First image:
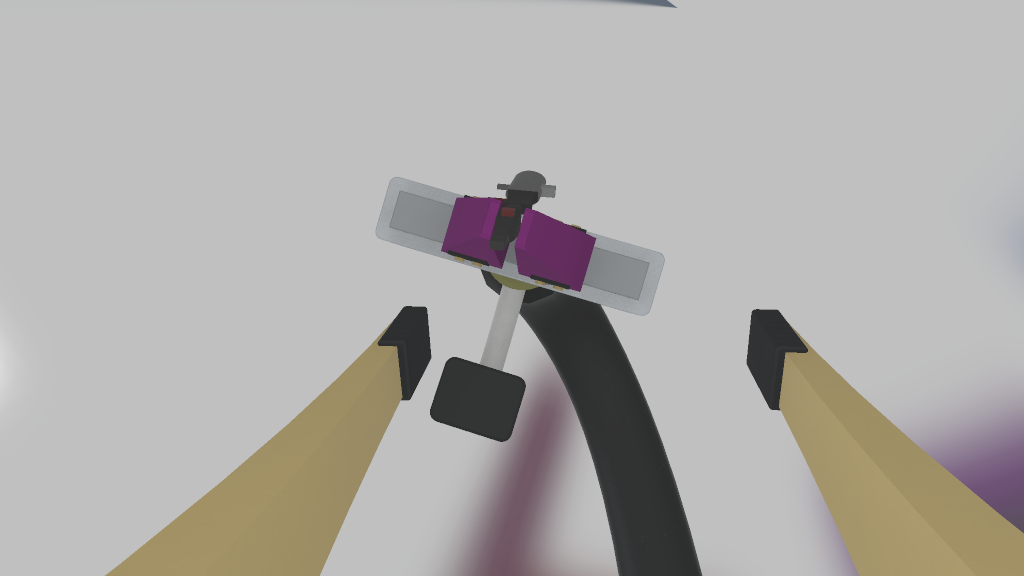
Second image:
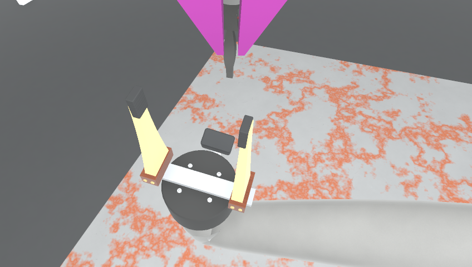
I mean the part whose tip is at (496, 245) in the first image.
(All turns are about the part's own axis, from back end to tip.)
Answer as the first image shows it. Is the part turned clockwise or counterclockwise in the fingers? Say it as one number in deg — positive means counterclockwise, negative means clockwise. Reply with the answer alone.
12

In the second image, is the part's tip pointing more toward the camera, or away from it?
Away

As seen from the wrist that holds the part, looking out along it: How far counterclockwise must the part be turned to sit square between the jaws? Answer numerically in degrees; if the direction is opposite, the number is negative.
12
